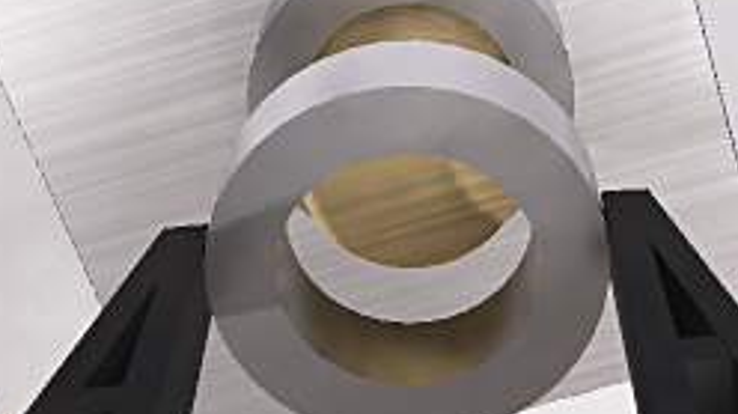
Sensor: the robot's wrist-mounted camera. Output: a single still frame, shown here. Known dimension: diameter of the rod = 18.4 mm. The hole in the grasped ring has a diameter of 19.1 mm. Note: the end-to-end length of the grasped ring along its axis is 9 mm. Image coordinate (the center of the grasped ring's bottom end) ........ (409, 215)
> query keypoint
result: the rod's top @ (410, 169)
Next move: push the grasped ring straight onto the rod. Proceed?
Yes. It's lined up and straight, so push it straight on.
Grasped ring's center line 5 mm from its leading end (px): (409, 247)
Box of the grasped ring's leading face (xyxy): [219, 40, 597, 376]
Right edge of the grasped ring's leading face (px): (598, 218)
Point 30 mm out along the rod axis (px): (407, 374)
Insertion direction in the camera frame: [-0.05, -0.37, 0.93]
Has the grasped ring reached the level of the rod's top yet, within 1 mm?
No
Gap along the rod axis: 8 mm
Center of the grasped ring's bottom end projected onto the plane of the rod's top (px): (410, 168)
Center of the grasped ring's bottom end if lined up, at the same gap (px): (409, 216)
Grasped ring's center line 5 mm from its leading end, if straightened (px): (409, 247)
